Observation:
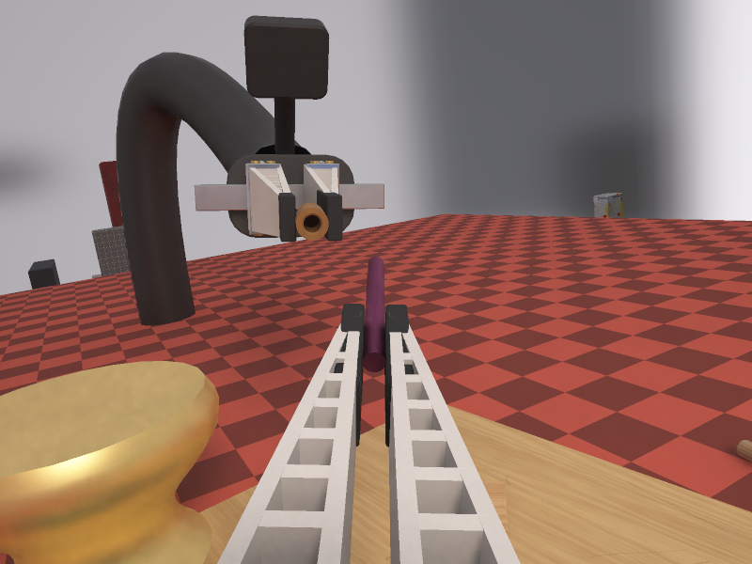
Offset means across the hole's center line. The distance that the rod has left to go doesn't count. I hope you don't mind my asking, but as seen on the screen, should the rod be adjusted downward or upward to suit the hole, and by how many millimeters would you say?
Upward, 14 mm

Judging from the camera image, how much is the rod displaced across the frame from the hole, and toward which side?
22 mm toward the right

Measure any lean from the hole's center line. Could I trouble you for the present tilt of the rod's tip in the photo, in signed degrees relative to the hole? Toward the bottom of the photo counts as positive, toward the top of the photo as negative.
-11°

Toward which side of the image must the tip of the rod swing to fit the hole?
Left

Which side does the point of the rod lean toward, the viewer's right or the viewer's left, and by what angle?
The viewer's right, 9°

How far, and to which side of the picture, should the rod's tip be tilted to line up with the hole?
9° to the left
